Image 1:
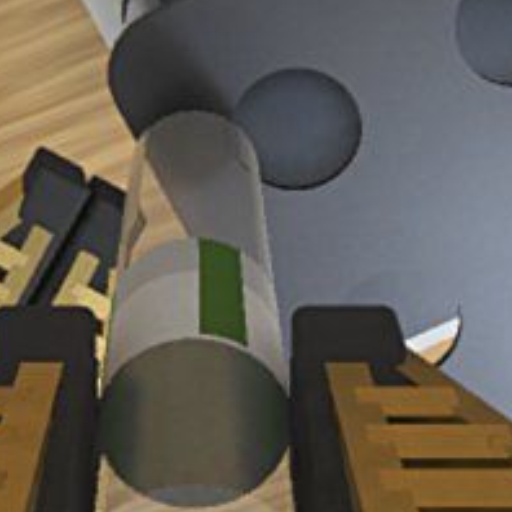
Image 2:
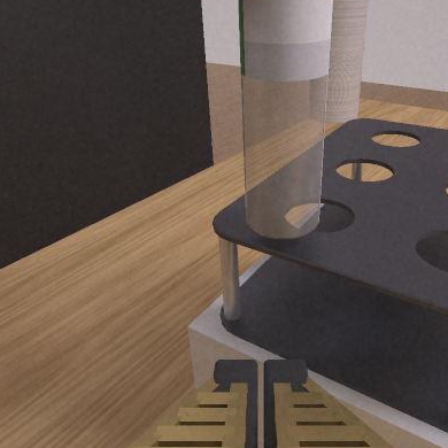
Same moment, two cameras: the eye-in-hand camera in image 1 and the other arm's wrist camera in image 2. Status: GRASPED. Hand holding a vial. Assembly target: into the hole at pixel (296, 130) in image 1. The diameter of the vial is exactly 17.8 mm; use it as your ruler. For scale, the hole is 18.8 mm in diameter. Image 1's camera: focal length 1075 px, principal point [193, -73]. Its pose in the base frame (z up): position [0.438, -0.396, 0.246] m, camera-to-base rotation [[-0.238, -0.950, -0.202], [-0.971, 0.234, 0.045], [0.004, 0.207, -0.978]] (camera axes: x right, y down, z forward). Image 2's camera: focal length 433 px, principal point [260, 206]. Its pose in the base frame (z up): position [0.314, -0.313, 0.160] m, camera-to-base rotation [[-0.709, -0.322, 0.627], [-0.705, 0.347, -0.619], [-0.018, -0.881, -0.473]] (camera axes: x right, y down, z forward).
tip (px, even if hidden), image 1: [193, 167]
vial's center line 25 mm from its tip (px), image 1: [193, 261]
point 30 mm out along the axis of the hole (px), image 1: [321, 231]
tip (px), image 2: [282, 221]
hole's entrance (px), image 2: [319, 214]
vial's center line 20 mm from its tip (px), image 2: [283, 143]
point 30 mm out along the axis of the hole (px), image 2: [325, 104]
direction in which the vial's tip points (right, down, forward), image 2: [0.01, 0.87, 0.49]
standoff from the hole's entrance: 4 mm
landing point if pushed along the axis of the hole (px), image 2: [282, 236]
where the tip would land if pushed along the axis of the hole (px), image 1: [193, 154]
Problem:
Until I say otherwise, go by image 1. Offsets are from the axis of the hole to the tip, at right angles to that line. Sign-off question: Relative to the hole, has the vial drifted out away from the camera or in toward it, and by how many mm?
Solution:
Out away from the camera, 2 mm
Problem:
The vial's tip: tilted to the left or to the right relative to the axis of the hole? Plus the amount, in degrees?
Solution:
0°
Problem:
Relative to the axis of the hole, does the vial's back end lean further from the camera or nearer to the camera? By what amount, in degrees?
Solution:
1° further
